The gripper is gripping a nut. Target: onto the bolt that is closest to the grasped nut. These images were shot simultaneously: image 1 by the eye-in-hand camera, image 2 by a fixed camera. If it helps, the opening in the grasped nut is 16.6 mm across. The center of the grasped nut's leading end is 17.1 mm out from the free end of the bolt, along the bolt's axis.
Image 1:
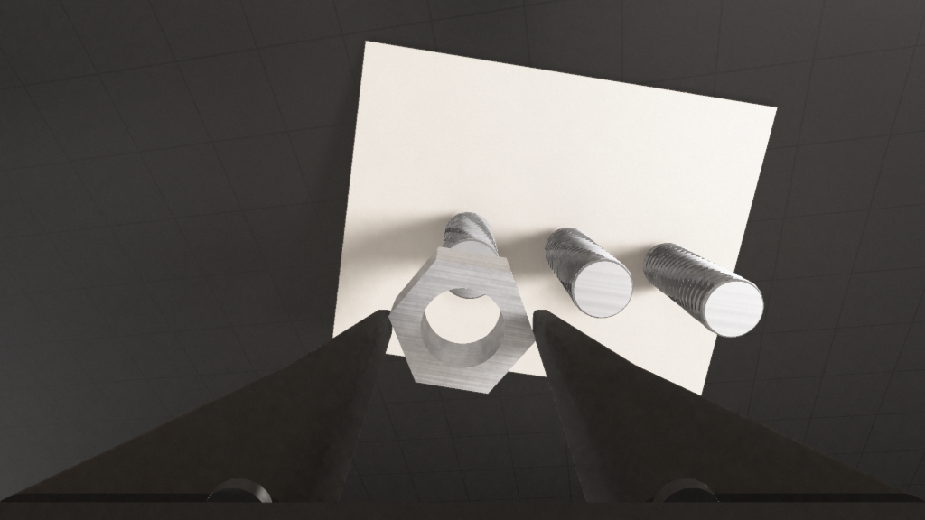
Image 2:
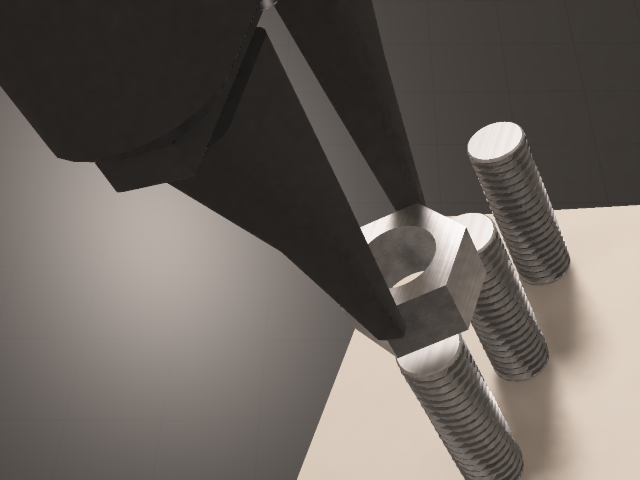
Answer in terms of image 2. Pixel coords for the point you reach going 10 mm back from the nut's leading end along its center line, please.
(402, 268)
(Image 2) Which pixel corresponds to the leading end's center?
(419, 300)
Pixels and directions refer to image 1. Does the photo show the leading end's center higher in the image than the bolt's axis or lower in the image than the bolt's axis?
Lower
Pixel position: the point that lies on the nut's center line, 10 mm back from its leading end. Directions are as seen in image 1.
(462, 322)
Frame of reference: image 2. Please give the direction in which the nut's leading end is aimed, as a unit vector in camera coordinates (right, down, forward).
[0.41, 0.68, 0.61]
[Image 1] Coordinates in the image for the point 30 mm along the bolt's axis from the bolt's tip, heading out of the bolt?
(472, 305)
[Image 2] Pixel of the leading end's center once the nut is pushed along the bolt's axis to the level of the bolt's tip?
(446, 351)
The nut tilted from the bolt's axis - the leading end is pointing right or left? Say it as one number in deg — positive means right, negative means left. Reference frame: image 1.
0
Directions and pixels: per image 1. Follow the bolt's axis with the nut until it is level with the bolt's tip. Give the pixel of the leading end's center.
(462, 287)
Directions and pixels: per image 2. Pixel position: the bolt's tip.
(427, 346)
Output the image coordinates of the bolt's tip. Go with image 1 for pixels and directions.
(470, 269)
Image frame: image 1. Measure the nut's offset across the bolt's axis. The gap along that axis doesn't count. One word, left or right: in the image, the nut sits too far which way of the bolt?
left
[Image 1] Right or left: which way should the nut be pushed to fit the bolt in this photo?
It should be pushed to the right.
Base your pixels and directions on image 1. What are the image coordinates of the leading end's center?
(462, 308)
